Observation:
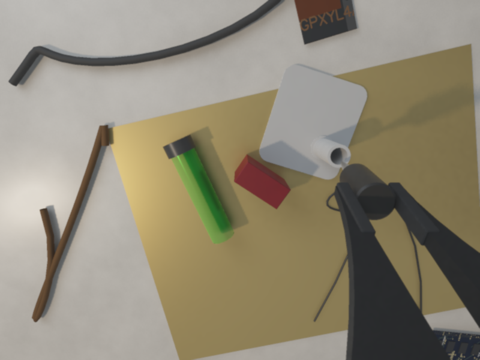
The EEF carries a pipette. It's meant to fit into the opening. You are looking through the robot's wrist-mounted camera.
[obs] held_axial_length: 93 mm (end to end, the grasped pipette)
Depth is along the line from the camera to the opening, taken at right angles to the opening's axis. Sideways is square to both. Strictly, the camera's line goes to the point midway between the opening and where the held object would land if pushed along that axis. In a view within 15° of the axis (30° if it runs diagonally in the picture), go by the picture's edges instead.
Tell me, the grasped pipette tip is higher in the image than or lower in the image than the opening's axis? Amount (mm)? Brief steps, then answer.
Tip at (342, 162), opening at (339, 156)
Gap along the axis ≈ 2.2 mm
Pushed straight in, it lands at (341, 162)
Its miss has a component of 4.4 px toward the bottom of the picture
Scale that way ≈ 1.34 px/mm
Offset = 4.4 / 1.34 = 3.3 mm
Answer: lower, 3.3 mm

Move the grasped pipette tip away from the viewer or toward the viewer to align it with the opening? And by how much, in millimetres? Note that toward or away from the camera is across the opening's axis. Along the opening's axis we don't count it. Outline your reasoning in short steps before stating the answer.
Tip at (342, 162), opening at (339, 156)
Gap along the axis ≈ 2.2 mm
Pushed straight in, it lands at (341, 162)
Its miss has a component of 5.0 px away from the viewer
Scale that way ≈ 1.27 px/mm
Offset = 5.0 / 1.27 = 3.9 mm
Answer: toward, 3.9 mm

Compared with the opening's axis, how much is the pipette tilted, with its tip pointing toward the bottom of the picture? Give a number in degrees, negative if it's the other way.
-5

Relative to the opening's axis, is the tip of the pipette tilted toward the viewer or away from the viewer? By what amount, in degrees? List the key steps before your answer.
If it were straight, the pipette would be seen about 21° from end-on
It's seen about 15° from end-on
Its rear end leans 21 - 15 = 6° toward the viewer, so its tip points away from the viewer
Answer: away, 6 deg
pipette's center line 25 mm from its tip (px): (348, 170)
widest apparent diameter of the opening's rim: 18 px
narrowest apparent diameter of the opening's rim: 16 px
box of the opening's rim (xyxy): [330, 147, 347, 164]
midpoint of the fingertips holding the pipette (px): (366, 188)
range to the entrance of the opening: 24.9 cm
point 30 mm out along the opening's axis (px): (352, 163)
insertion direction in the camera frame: [0.00, -0.23, 0.97]
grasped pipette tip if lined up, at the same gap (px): (339, 156)
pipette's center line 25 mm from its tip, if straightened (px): (353, 169)
